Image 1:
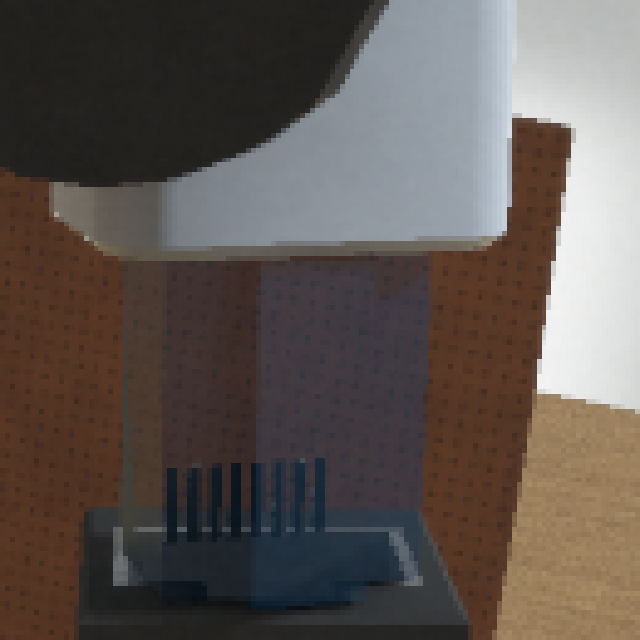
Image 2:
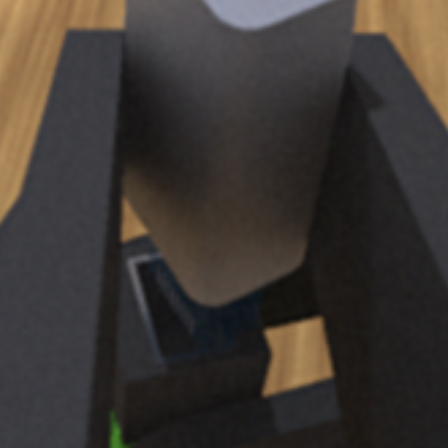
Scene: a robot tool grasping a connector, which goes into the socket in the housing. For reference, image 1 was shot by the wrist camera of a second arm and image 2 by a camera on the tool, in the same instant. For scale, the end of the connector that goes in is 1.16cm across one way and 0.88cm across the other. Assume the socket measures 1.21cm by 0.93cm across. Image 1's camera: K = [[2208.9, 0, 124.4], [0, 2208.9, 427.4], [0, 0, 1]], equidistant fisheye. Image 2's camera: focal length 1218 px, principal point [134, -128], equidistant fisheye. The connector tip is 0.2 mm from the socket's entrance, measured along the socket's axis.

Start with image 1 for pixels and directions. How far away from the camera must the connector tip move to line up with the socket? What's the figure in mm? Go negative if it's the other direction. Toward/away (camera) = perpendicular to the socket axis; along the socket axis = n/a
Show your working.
Image 1: tip at [268, 570], socket at [263, 556]
Image 2: tip at [201, 297], socket at [179, 303]
Let g be the gap along the axis, d the offset away from image 1's camera, and s the offset to the right in image 1
s ≈ 0.2 mm
In image 1 it looks -0.6 mm out along the axis: 0.95 g + 0.31 d = -0.6
In image 2 it looks 2.2 mm across the axis (right is positive): -0.96 d - 0.27 s = 2.2
Solving: g = 0.1 mm, d = -2.3 mm
=> +2.3

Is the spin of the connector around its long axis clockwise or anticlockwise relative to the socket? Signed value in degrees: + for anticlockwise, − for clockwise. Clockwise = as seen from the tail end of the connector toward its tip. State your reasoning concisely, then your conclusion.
Across its tip, its midline runs from [140, 580] to [391, 560]
Matched to the socket, that would run from [136, 569] to [399, 570]
So it's rolled about 15° anticlockwise
=> +15
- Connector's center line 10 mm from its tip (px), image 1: [273, 347]
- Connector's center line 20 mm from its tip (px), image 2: [214, 192]
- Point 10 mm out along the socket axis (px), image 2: [184, 254]
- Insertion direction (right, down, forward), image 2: [-0.02, 0.76, 0.65]
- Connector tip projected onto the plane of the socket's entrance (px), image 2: [201, 298]
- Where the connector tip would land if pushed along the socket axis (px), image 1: [268, 573]
